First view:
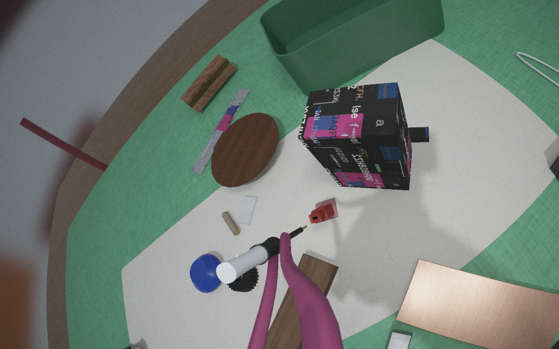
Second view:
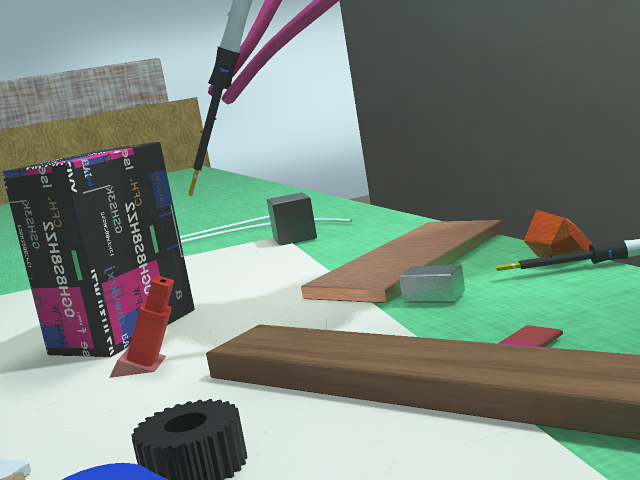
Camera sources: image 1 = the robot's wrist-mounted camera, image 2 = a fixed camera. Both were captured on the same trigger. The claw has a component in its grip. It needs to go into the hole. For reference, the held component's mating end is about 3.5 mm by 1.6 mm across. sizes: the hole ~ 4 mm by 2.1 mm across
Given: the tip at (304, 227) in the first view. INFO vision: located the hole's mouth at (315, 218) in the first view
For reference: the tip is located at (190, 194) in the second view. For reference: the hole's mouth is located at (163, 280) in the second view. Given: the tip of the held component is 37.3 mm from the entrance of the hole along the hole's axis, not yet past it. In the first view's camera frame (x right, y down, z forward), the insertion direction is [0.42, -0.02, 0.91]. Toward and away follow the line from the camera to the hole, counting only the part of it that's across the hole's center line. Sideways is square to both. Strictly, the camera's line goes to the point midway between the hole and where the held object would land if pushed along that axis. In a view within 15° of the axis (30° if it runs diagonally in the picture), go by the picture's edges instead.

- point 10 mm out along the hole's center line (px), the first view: (311, 220)
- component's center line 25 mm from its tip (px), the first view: (289, 236)
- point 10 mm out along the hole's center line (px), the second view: (169, 258)
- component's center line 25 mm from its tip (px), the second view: (205, 136)
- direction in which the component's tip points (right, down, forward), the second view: [-0.29, 0.93, 0.23]
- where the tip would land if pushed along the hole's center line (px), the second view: (167, 278)
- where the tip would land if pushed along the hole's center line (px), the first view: (320, 217)
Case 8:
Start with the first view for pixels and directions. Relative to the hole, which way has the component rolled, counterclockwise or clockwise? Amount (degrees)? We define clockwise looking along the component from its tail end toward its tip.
Hard to tell from this view: somewhere between 5.0° counterclockwise and 59.0° counterclockwise. A closer look or another angle would help.
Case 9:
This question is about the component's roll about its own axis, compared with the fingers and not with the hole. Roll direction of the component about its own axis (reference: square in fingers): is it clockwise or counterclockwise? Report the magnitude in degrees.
Can't tell exactly from this view: probably between 52.0° clockwise and 2.0° counterclockwise. I'd look again from closer, or from another side.
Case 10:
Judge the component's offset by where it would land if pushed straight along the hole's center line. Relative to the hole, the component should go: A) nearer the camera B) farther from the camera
B
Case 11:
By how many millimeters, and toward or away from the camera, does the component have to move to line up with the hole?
4.4 mm away from the camera.
